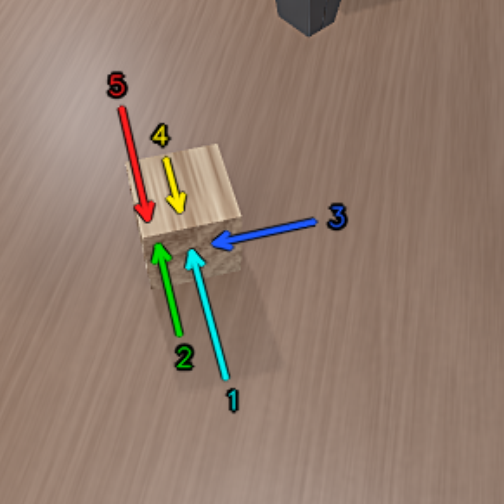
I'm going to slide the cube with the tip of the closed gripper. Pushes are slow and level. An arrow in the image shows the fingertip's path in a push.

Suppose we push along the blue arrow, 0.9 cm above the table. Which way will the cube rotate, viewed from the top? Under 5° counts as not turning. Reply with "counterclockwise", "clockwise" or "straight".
clockwise
